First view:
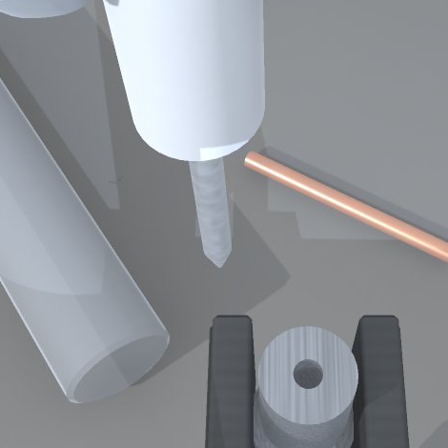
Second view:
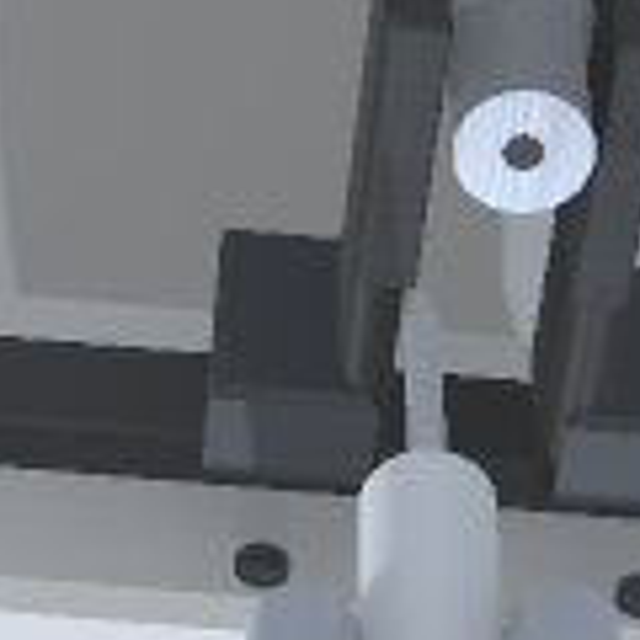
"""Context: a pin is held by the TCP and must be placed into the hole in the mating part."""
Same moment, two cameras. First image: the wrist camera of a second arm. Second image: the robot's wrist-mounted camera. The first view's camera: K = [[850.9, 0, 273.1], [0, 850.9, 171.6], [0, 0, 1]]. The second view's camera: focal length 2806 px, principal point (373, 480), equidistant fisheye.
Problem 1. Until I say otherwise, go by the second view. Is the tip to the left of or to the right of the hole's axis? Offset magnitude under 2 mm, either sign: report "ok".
left

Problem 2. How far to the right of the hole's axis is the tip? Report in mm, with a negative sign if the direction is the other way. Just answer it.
-8.2

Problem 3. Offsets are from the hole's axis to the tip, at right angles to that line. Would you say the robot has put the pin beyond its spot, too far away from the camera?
No

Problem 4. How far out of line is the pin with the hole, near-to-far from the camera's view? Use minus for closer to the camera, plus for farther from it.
-3.9 mm

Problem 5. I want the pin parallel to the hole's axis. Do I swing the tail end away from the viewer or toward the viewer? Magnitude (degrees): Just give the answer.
away, 1°

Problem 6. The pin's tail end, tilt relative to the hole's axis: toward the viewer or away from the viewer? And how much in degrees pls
toward, 1°
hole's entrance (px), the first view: (308, 374)
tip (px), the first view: (220, 266)
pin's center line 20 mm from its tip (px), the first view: (203, 143)
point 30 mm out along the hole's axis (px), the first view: (320, 265)
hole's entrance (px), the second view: (523, 152)
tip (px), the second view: (422, 292)
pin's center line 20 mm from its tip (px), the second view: (426, 461)
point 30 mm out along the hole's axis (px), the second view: (542, 377)
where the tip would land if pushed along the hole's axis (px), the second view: (417, 115)
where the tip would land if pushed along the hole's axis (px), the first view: (231, 353)

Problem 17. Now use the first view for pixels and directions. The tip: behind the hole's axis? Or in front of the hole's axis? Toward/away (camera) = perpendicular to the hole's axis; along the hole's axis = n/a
behind

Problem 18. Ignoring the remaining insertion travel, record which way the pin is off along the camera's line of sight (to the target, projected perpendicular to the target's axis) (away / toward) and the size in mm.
Away, 2.6 mm
